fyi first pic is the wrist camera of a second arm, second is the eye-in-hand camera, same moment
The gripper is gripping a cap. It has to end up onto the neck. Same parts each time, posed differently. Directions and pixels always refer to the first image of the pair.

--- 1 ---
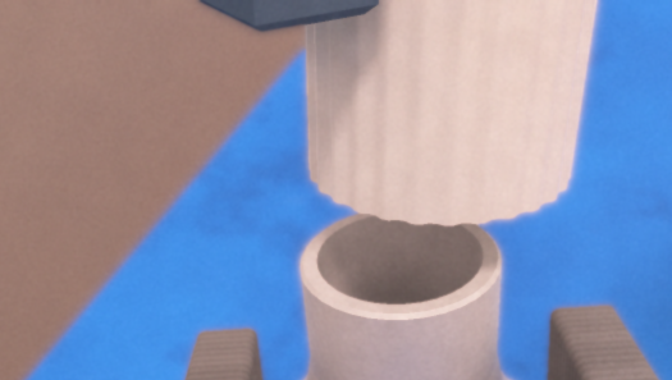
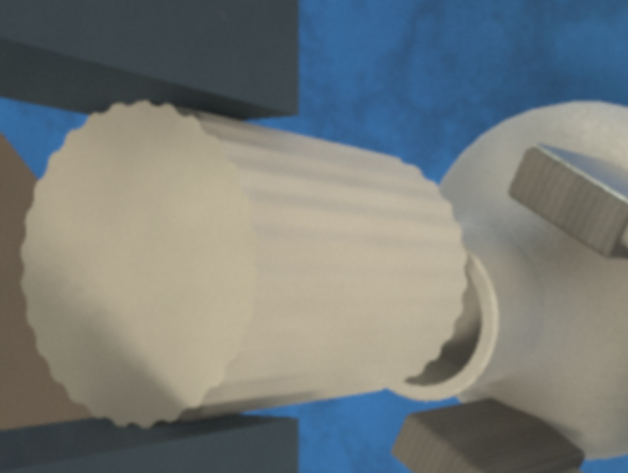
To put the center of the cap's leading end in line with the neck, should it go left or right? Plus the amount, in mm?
4 mm left
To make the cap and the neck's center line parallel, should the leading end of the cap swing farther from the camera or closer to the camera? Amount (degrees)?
4° farther
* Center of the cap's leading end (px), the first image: x=436, y=166
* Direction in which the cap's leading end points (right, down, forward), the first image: [0.04, 0.84, 0.54]

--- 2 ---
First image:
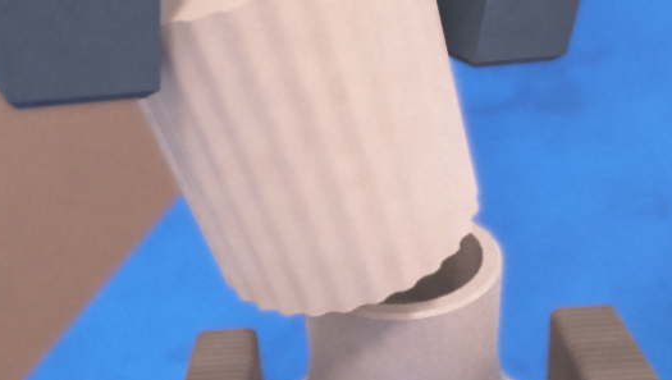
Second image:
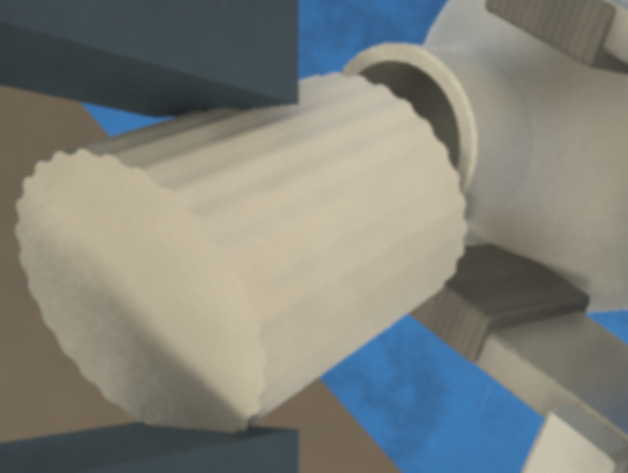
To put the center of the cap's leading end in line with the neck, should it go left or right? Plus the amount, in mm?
6 mm right
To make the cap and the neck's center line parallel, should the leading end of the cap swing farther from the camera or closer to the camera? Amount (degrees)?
5° closer
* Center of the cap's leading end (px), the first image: x=345, y=222
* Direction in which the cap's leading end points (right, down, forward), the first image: [0.32, 0.71, 0.63]

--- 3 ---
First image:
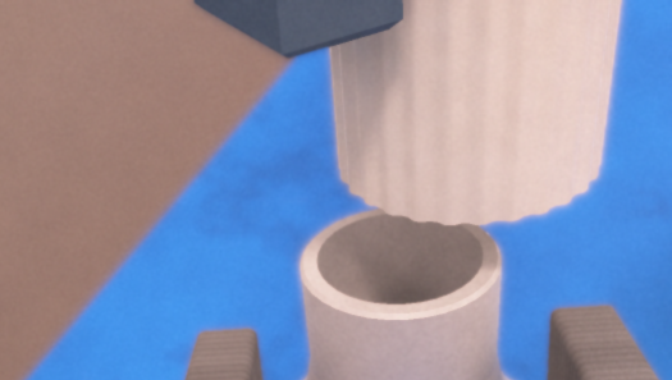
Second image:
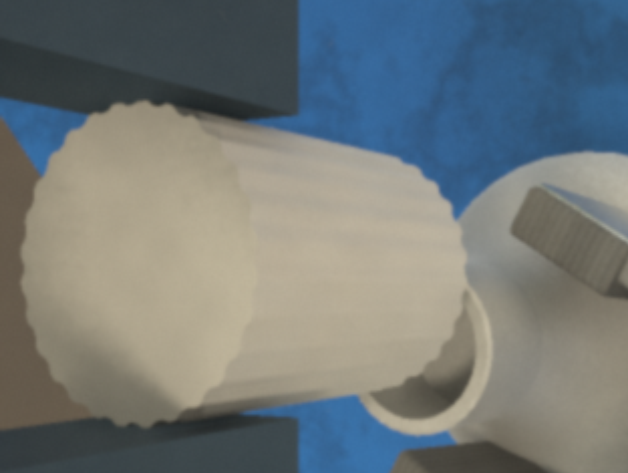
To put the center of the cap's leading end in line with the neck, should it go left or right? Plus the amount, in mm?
7 mm left
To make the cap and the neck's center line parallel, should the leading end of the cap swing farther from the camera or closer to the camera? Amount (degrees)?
0°
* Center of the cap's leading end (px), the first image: x=465, y=158
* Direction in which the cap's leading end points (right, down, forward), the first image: [0.11, 0.80, 0.59]
